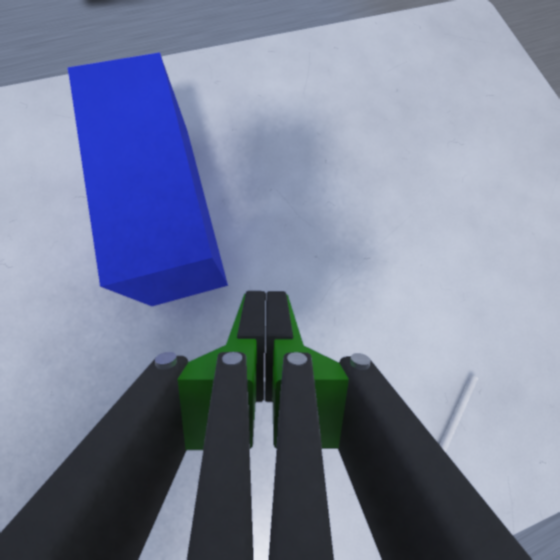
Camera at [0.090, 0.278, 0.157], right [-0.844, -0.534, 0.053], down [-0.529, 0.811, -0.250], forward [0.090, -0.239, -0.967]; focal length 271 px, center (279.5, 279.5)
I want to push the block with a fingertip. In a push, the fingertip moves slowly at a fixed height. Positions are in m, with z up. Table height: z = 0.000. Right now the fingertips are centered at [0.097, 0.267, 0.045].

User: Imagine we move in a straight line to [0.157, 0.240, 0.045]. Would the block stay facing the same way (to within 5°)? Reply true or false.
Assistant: false

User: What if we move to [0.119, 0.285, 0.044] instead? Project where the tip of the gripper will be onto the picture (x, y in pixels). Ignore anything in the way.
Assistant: [195, 324]

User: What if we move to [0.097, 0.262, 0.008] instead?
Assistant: [270, 317]
